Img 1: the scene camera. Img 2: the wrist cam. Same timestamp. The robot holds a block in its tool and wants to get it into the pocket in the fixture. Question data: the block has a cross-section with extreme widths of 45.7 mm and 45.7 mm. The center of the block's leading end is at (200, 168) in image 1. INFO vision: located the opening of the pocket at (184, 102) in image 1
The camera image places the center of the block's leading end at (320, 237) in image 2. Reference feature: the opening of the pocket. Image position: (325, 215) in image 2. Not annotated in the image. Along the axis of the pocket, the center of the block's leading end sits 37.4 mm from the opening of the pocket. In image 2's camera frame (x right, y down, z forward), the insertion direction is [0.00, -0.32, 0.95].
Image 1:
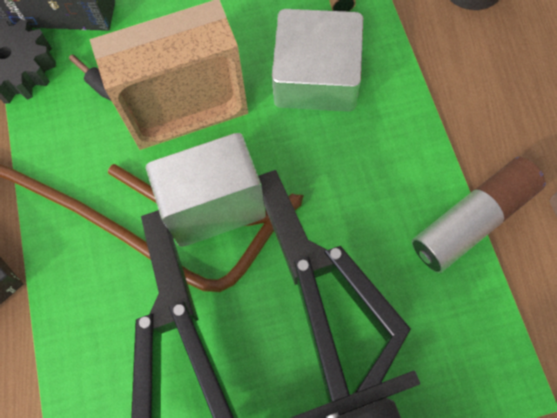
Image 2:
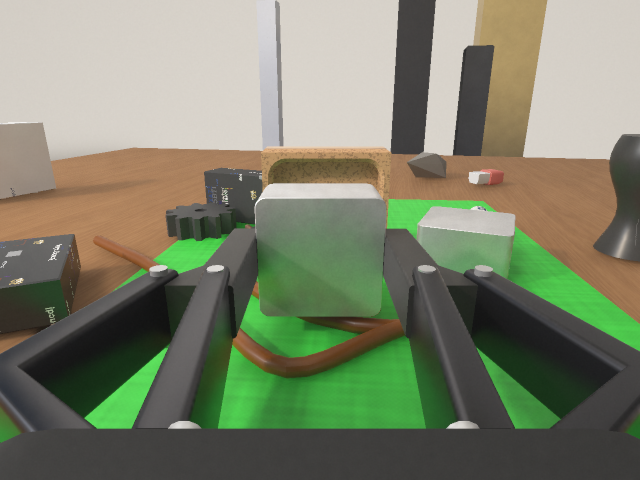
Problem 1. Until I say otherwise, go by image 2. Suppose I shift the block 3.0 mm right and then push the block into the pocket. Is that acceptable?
Yes. It's already straight, so go ahead.
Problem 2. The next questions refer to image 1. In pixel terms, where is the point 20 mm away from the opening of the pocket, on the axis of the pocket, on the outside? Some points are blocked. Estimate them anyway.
(196, 136)
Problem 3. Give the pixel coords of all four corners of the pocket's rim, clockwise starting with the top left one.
(118, 91), (228, 55), (239, 112), (146, 143)
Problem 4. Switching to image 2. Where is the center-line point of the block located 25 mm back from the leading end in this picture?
(320, 258)
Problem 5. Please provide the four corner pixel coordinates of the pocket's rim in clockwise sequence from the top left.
(271, 162), (380, 162), (376, 264), (275, 264)
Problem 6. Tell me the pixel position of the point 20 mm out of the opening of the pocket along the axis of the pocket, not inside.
(326, 226)
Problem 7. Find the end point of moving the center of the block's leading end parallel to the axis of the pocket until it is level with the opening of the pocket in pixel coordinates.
(319, 214)
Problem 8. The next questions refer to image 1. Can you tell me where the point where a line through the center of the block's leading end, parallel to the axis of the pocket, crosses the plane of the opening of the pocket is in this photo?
(178, 104)
